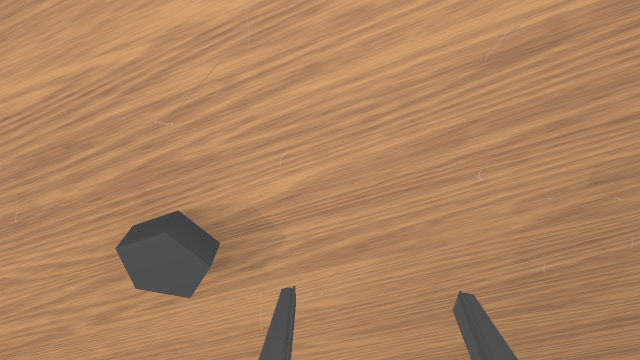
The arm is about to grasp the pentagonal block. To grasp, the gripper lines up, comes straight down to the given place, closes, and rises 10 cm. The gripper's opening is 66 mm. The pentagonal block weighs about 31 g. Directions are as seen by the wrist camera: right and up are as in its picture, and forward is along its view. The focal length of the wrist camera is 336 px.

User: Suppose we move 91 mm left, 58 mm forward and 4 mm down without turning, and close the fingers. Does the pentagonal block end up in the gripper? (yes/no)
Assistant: no

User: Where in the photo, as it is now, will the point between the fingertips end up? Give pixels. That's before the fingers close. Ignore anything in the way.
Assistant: (204, 269)

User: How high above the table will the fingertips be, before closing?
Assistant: 16 mm
